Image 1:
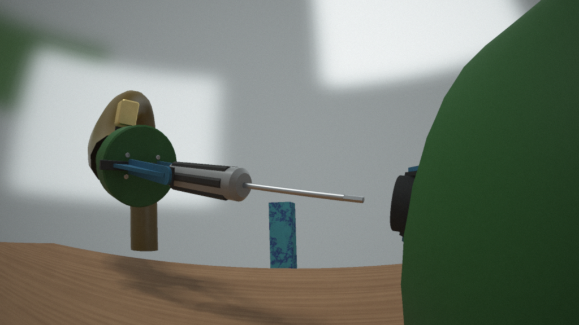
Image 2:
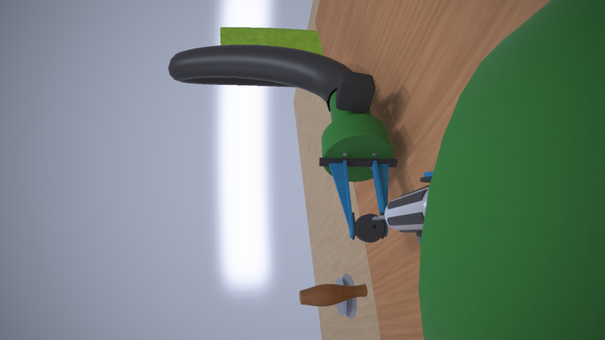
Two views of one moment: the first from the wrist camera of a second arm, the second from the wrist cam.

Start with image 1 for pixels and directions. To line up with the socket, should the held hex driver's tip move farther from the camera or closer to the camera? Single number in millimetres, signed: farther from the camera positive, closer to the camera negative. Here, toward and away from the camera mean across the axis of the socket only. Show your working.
Image 1: tip at (363, 200), socket at (394, 210)
Image 2: tip at (373, 218), socket at (374, 226)
Let g be the gap along the axis, d the offset away from image 1's camera, and s the offset downward in image 1
s ≈ -3.3 mm
In image 1 it looks 15.6 mm out along the axis: 0.98 g - 0.18 d = 15.6
In image 2 it looks -7.0 mm across the axis (down is positive): 1.0 d - 0.06 s = -7.0
Solving: g = 14.6 mm, d = -7.2 mm
Answer: 7.2
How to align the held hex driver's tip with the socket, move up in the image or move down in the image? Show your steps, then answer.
Tip at (363, 200), socket at (394, 210)
Gap along the axis ≈ 14.5 mm
Pushed straight in, it lands at (393, 203)
Its miss has a component of 7.1 px up in the image
Scale that way ≈ 2.12 px/mm
Offset = 7.1 / 2.12 = 3.3 mm
Answer: down
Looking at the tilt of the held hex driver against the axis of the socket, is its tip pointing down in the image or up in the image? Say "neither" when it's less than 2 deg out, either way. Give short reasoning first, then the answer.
Tip at (363, 200)
50 mm back along its center line: (276, 189)
If it were straight, that would be at (277, 188)
The difference has a component of 1.4 px down in the image
At about 1.79 px/mm, that's 1.4 / 1.79 = 0.8 mm
Its tail end leans asin(0.8 / 50) = 1° that way, so its tip points up in the image
Answer: neither
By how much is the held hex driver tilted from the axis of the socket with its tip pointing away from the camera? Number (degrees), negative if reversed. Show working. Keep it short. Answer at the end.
Tip at (363, 200)
50 mm back along its center line: (276, 189)
If it were straight, that would be at (277, 188)
The difference has a component of 0.2 px closer to the camera
At about 1.01 px/mm, that's 0.2 / 1.01 = 0.2 mm
Its tail end leans asin(0.2 / 50) = 0° that way
Answer: 0
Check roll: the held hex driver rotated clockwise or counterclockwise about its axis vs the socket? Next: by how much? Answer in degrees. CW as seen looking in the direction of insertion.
Can't tell exactly from this view: probably between 5 deg clockwise and 59 deg counterclockwise. I'd look again from closer, or from another side.
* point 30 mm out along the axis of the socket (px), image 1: (338, 203)
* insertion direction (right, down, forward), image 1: [0.84, 0.07, -0.53]
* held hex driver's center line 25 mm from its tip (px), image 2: (380, 217)
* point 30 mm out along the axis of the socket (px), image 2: (382, 226)
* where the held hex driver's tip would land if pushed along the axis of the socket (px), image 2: (370, 219)
